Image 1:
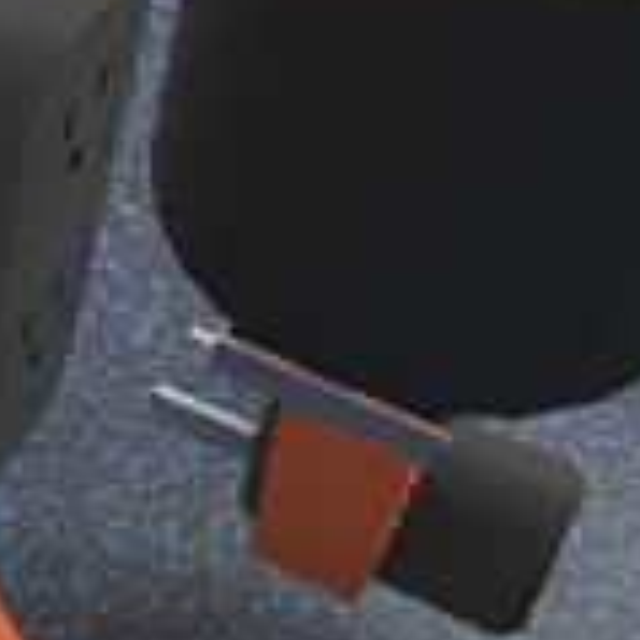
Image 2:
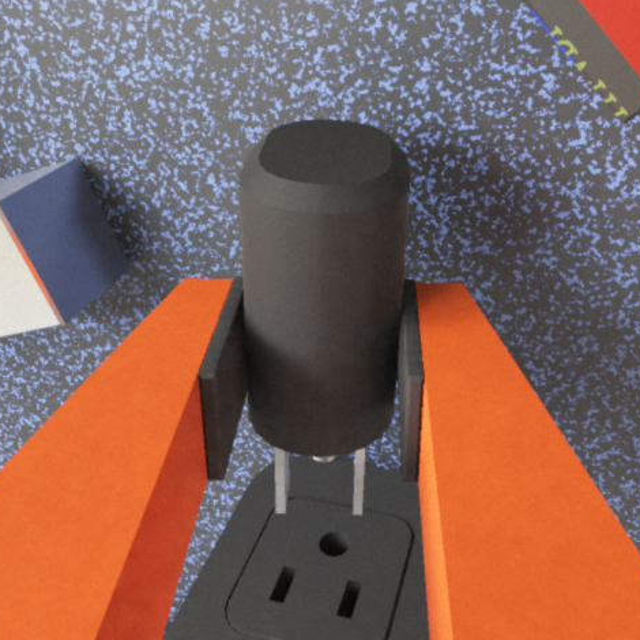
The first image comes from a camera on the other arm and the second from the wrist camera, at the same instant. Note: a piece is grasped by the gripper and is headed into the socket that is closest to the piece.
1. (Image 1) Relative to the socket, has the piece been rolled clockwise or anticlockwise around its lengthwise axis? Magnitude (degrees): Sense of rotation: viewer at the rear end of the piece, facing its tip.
14° anticlockwise

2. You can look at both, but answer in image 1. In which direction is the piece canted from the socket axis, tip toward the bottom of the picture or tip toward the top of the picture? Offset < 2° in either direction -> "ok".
ok

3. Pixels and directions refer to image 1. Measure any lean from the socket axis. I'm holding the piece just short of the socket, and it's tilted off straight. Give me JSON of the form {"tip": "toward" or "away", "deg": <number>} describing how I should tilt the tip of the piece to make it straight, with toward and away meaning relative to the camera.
{"tip": "toward", "deg": 2}

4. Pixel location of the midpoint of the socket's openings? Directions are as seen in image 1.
[37, 334]

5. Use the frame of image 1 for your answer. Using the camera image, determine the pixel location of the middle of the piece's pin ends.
[166, 388]

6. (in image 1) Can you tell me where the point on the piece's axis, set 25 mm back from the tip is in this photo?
[316, 455]

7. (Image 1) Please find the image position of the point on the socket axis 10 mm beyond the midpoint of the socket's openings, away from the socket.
[94, 358]

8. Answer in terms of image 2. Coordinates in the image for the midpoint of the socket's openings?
[325, 568]

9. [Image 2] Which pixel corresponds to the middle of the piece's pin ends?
[322, 478]

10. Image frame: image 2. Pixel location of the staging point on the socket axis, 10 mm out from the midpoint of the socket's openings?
[323, 530]

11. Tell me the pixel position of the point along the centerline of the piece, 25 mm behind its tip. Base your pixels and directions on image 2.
[324, 362]

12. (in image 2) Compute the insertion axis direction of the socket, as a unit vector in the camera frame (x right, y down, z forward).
[-0.02, 0.90, 0.44]

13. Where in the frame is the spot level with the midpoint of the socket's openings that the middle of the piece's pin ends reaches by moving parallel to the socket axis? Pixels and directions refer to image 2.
[325, 568]

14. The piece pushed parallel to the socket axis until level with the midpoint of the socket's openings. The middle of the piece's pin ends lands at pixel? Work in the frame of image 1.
[37, 335]
